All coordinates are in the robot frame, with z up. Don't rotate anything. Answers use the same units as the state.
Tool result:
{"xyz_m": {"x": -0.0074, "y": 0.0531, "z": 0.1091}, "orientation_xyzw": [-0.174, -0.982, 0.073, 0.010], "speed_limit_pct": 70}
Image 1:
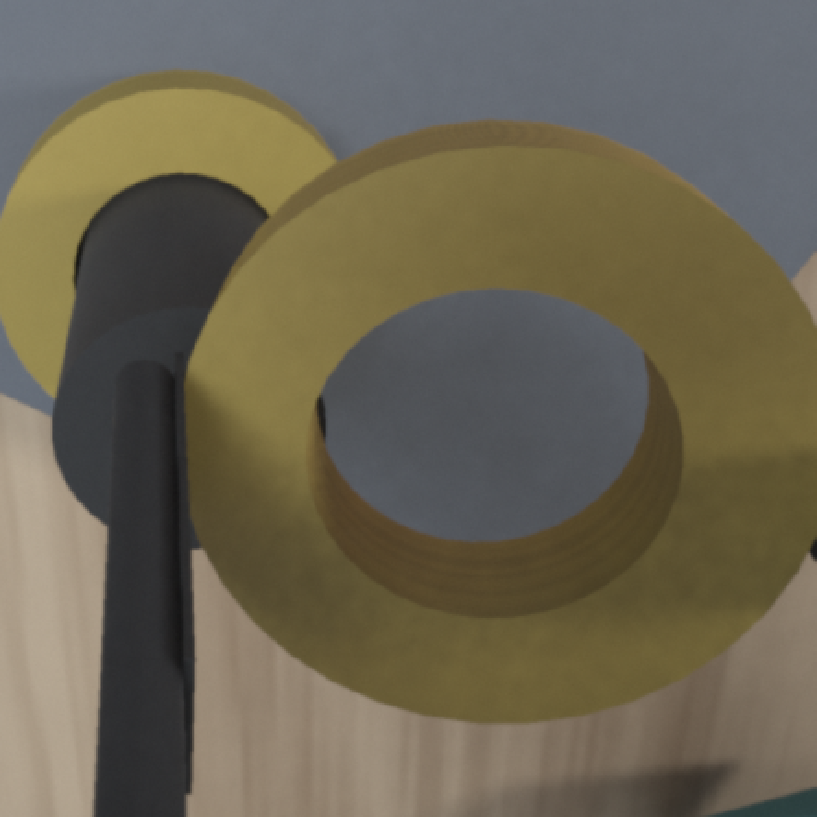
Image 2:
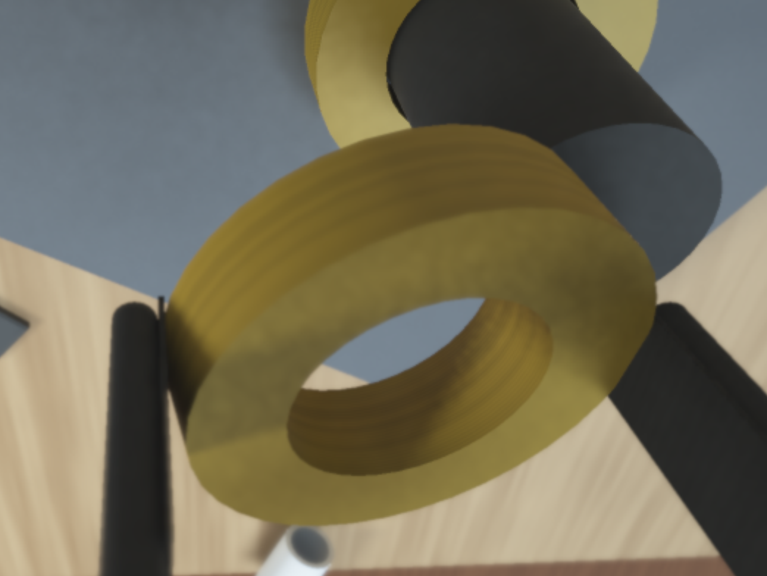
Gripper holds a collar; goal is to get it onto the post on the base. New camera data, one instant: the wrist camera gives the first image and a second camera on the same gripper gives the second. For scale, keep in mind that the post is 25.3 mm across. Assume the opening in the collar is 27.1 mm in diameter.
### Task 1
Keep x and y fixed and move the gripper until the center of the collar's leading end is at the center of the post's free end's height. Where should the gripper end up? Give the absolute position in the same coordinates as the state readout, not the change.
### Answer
{"x": -0.0074, "y": 0.0531, "z": 0.1032}
